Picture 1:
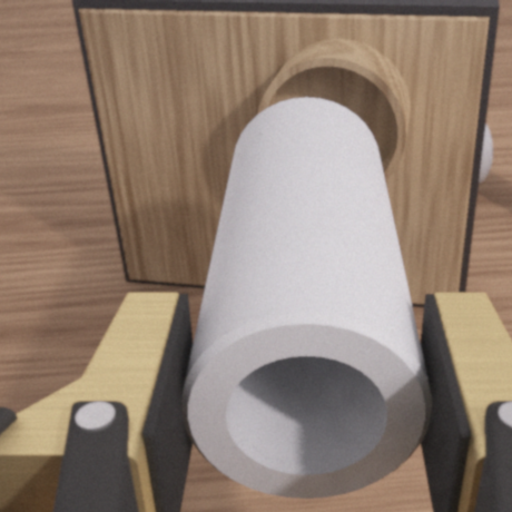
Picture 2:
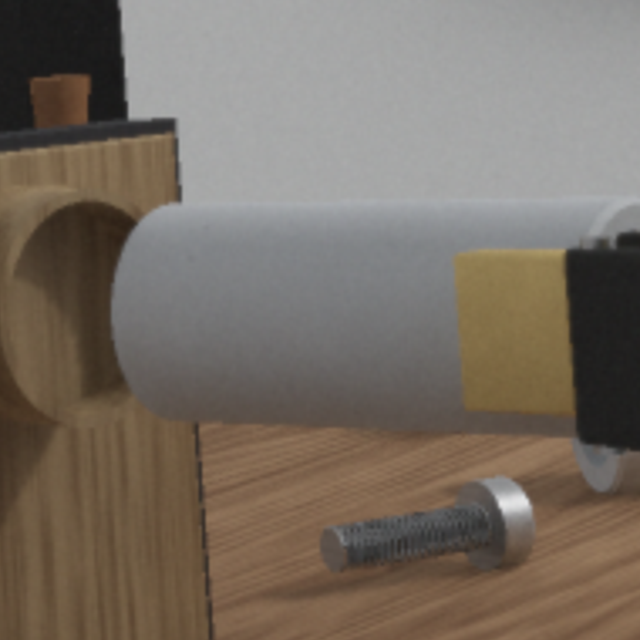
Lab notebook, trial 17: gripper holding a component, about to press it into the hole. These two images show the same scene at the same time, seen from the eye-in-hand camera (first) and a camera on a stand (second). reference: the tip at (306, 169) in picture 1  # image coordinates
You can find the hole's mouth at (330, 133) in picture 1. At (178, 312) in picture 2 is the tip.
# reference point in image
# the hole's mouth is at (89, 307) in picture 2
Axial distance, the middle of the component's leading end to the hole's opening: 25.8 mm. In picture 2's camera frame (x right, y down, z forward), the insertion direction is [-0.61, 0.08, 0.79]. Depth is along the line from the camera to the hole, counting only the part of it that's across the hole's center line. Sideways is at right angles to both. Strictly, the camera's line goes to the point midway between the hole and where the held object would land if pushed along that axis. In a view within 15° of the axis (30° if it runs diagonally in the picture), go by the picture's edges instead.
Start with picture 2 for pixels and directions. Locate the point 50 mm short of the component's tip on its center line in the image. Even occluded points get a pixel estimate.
(421, 315)
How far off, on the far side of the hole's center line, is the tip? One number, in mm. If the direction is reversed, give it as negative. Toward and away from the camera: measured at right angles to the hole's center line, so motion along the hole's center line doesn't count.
-2.1
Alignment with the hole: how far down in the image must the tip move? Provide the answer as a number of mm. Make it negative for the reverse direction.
0.2
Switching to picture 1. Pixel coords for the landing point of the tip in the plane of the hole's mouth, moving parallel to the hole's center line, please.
(322, 131)
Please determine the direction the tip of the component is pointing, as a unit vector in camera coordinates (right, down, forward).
[0.00, -0.54, 0.84]
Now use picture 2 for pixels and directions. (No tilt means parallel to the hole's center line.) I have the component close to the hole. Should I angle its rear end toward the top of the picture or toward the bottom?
Bottom
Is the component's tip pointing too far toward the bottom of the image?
Yes
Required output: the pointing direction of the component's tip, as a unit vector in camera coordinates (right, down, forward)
[-0.74, 0.09, 0.67]
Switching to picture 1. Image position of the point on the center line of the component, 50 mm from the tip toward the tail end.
(306, 274)
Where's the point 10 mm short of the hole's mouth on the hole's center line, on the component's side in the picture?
(324, 147)
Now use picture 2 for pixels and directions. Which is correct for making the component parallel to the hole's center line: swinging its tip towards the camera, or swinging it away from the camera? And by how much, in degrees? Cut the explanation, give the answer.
away, 10°
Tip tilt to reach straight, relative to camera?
10° away from the camera.
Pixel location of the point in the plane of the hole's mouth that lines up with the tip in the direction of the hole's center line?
(80, 306)
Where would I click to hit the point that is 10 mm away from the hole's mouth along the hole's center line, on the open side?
(126, 309)
